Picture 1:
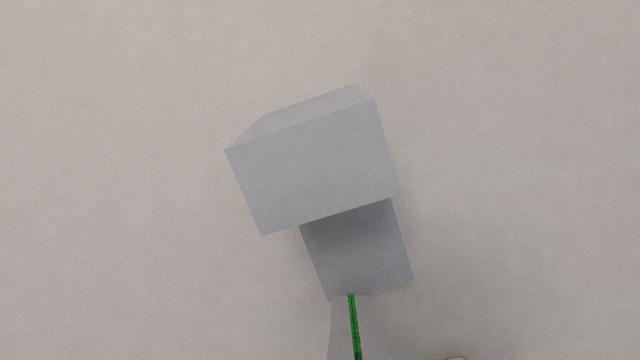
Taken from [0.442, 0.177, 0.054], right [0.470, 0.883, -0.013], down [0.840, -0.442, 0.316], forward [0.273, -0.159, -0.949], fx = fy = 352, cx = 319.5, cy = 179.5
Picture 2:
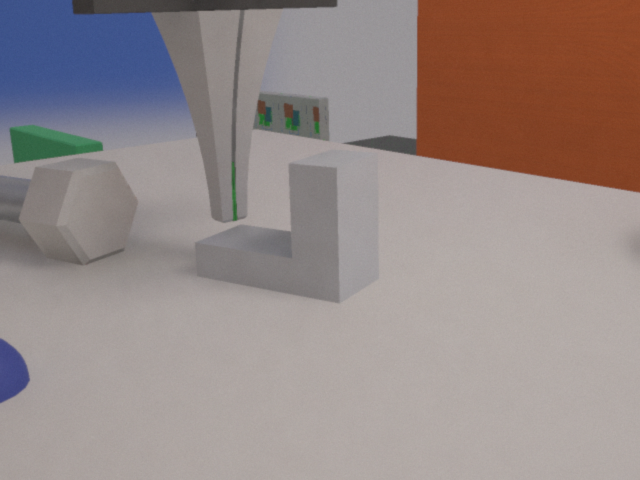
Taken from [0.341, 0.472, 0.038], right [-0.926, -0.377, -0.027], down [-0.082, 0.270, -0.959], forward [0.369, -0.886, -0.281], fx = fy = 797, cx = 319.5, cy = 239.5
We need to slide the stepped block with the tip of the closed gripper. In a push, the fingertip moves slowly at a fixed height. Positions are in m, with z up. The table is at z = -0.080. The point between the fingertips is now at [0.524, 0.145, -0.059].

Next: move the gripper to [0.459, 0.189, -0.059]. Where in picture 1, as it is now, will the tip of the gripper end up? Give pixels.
[383, 94]

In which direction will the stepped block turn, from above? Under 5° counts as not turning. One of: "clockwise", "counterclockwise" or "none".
counterclockwise

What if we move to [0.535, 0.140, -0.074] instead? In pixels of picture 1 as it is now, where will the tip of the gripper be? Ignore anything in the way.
[348, 304]

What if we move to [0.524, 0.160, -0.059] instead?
[386, 288]
